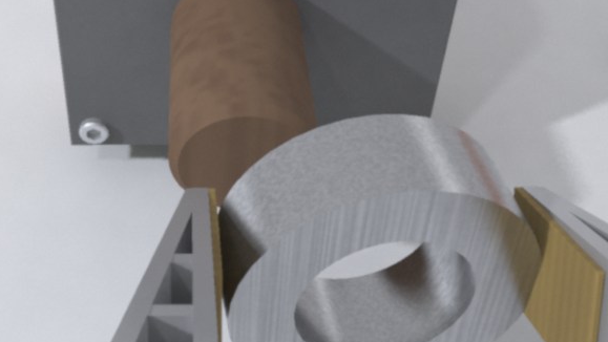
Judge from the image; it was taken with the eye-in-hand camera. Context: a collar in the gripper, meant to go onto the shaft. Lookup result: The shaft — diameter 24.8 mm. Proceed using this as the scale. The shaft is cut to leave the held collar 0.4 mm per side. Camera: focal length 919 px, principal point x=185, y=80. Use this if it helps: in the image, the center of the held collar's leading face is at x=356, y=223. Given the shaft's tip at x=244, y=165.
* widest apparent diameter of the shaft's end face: 134 px
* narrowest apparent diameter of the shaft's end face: 93 px
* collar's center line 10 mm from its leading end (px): x=374, y=275
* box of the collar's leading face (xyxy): [213, 112, 498, 314]
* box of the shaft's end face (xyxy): [178, 116, 312, 209]
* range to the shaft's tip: 14.9 cm
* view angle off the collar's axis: 51 degrees
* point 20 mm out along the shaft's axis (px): x=251, y=265
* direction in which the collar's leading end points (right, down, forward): [-0.12, -0.62, 0.77]
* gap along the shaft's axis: 12.3 mm
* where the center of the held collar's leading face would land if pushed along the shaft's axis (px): x=345, y=164
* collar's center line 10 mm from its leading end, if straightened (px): x=365, y=277
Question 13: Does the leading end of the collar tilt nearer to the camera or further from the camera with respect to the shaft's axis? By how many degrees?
further, 1 degree
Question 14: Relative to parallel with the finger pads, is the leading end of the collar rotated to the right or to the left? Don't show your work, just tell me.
left
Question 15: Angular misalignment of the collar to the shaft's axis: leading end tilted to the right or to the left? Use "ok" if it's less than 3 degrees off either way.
left
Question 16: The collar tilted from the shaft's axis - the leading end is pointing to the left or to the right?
left
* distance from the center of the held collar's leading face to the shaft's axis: 16.2 mm
